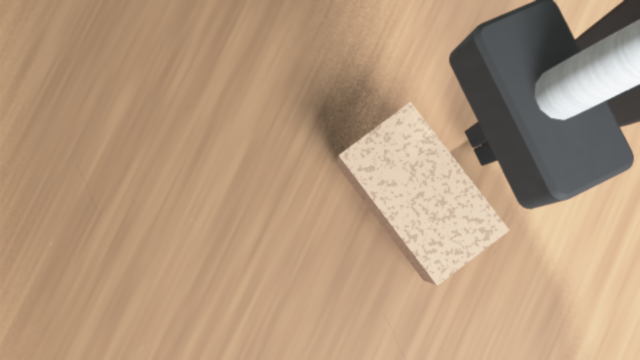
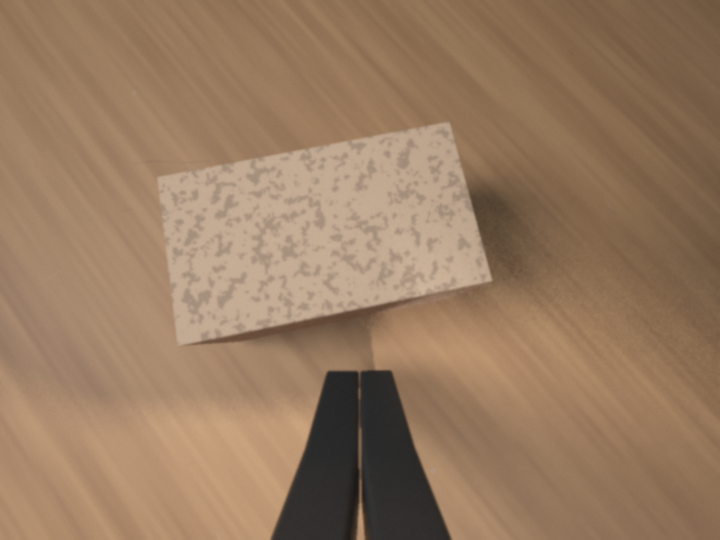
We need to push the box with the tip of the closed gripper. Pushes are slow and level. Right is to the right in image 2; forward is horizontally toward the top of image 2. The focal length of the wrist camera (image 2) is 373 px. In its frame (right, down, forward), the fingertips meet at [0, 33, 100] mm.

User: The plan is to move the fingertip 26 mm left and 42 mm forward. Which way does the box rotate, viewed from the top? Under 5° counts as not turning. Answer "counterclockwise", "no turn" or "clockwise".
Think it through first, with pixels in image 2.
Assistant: The push goes from [359, 394] to [268, 241].
In image 2, it goes mostly up.
The center of mass is at [328, 248]. Projected to the push's height, it's at [330, 254].
The push's line passes left of the center of mass.
Pushing up, left of the center of mass, turns it clockwise.
Answer: clockwise
